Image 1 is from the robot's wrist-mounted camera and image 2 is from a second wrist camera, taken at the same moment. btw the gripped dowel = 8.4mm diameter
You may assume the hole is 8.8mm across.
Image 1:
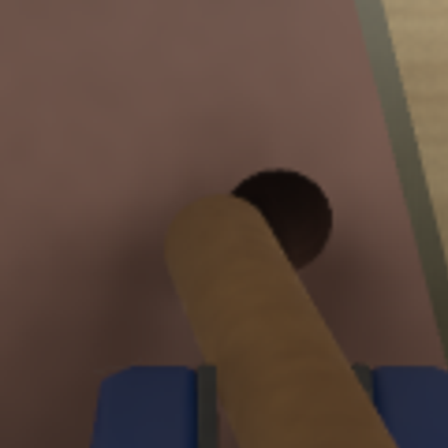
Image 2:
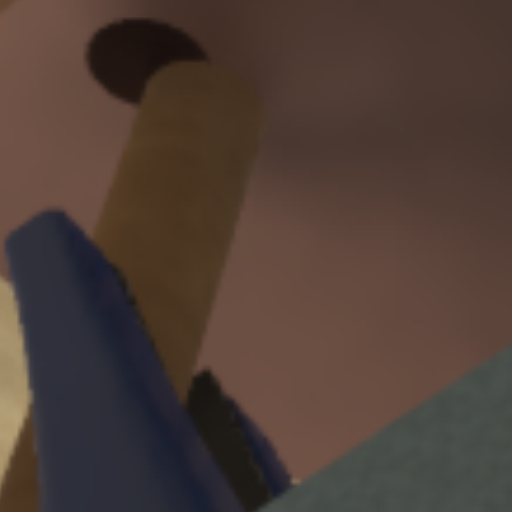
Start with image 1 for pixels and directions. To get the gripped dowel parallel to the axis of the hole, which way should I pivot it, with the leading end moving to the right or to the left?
right
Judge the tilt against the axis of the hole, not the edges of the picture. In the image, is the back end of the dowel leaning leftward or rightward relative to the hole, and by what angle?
Rightward, 7.6°
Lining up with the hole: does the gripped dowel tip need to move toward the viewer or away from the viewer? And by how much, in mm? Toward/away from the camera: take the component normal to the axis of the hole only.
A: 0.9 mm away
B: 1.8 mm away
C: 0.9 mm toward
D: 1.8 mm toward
C
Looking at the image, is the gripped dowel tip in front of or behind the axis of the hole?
behind
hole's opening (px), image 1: (276, 222)
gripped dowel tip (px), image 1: (217, 246)
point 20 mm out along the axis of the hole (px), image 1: (297, 327)
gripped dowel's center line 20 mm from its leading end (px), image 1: (268, 350)
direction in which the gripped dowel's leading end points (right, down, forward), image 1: [-0.15, -0.43, 0.89]
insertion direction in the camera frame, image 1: [-0.02, -0.44, 0.90]
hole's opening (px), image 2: (148, 64)
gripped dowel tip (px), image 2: (204, 109)
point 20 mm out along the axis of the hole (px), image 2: (103, 286)
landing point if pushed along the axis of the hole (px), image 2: (205, 101)
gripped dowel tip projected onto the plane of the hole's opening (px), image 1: (216, 242)
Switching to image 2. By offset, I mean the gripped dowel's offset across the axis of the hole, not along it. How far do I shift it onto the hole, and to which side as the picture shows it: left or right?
4.3 mm to the left
